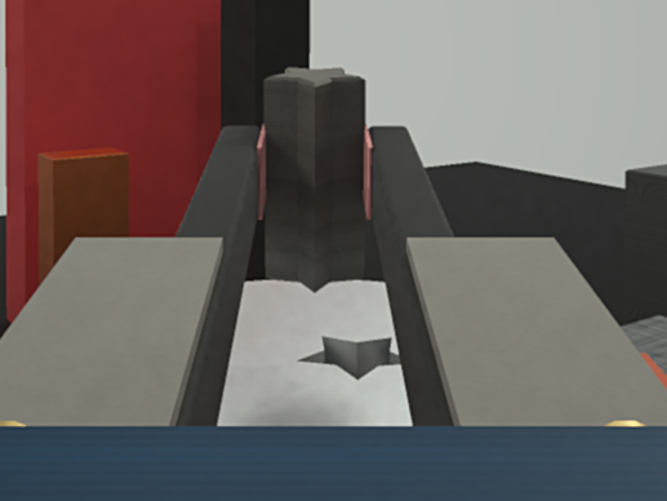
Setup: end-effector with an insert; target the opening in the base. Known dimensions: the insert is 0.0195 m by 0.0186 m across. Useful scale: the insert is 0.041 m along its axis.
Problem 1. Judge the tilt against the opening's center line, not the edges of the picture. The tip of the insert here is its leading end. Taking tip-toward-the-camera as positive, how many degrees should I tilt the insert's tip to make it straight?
7 degrees
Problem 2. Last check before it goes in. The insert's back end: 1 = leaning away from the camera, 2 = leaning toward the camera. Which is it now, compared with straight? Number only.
2
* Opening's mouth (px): (357, 354)
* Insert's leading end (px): (314, 274)
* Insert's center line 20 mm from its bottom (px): (314, 178)
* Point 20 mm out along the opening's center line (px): (357, 256)
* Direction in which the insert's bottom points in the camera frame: [0.00, 0.99, 0.15]
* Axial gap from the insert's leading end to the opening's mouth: 16.4 mm
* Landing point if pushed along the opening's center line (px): (314, 354)
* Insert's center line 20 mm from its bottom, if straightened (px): (315, 175)
